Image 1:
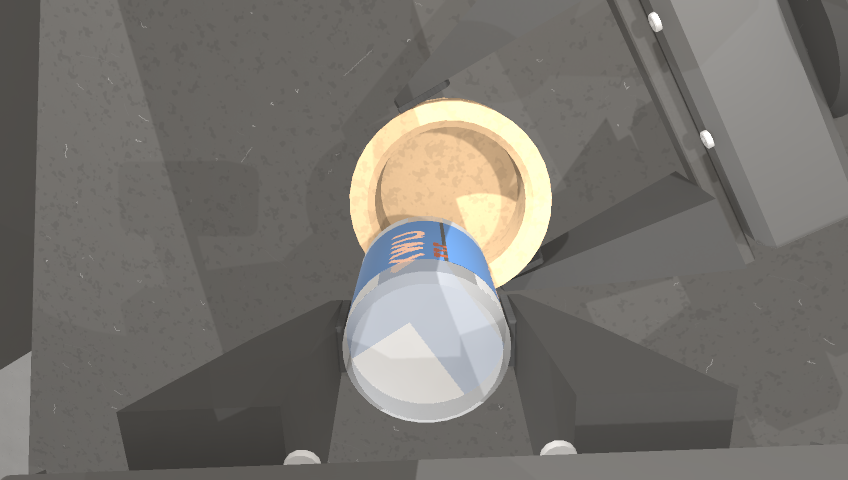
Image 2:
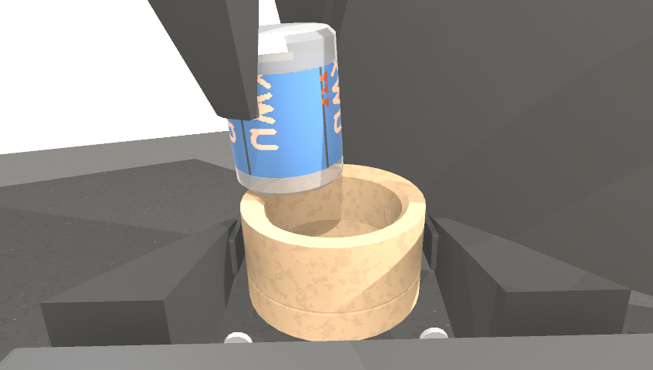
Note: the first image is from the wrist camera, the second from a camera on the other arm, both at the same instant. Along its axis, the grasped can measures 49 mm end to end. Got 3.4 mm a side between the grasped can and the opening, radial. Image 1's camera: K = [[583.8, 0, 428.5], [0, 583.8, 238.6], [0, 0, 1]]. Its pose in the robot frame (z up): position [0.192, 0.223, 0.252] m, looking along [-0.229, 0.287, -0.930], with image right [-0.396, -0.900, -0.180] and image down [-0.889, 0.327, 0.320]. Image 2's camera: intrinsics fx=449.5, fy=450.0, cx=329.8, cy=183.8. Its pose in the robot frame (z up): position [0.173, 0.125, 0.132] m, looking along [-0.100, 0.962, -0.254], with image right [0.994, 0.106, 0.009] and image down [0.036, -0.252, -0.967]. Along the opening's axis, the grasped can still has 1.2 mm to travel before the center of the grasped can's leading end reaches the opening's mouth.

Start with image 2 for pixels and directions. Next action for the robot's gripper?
Tilt the grasped can's tail end 3° right, pivoting on its leading end. Shift the grasped can 13.5 mm right and 17.5 mm closer to the camera. Then slide it straight in.
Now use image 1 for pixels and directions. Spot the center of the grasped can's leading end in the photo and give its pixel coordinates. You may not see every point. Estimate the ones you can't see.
(424, 274)
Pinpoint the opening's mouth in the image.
(450, 204)
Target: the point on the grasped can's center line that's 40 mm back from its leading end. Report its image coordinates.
(426, 336)
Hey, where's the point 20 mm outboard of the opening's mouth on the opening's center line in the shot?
(451, 220)
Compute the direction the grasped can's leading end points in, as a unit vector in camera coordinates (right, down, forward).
[-0.02, -0.30, 0.95]
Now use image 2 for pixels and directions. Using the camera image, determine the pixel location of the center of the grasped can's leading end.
(291, 174)
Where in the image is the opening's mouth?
(332, 198)
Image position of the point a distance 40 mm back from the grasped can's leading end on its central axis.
(278, 58)
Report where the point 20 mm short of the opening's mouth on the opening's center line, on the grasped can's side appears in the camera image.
(331, 138)
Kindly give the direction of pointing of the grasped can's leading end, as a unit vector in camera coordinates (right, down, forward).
[0.07, 0.90, 0.43]
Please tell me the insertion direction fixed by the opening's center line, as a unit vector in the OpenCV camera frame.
[0.02, 0.91, 0.42]
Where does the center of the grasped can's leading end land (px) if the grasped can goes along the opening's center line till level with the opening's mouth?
(291, 177)
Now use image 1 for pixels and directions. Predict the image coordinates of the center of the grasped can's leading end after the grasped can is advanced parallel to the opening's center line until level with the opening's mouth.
(424, 273)
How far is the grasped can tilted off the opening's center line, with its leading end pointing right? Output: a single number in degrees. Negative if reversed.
-2
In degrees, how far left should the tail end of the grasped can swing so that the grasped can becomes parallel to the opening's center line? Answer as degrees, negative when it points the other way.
+2
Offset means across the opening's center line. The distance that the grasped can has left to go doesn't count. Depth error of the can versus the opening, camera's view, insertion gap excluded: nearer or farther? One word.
farther
